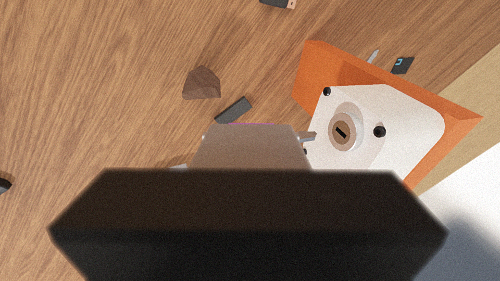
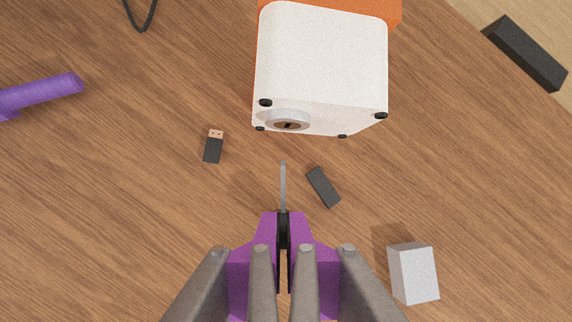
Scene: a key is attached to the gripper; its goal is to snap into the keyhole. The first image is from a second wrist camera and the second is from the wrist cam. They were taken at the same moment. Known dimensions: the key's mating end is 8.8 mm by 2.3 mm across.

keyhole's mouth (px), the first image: (340, 132)
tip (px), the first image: (315, 134)
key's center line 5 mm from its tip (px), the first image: (307, 135)
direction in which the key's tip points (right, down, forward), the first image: [0.96, -0.14, 0.24]
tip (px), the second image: (282, 160)
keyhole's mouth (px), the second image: (287, 125)
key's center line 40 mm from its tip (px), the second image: (283, 240)
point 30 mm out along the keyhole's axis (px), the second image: (284, 183)
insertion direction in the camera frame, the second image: [0.05, -0.99, 0.12]
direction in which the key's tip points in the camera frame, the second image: [-0.01, -1.00, 0.07]
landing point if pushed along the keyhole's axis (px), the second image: (284, 125)
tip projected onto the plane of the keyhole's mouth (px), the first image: (341, 130)
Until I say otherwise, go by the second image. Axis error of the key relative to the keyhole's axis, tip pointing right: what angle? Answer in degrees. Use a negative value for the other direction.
-3
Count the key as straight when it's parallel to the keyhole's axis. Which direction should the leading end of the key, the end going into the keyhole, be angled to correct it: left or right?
right
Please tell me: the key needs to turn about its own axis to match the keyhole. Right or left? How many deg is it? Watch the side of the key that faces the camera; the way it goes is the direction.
right, 9°
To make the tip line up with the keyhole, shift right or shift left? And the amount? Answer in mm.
right, 1.3 mm
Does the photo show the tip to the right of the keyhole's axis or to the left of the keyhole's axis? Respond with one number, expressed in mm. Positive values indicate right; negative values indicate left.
-1.3
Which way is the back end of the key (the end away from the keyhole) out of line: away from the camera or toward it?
Away from the camera
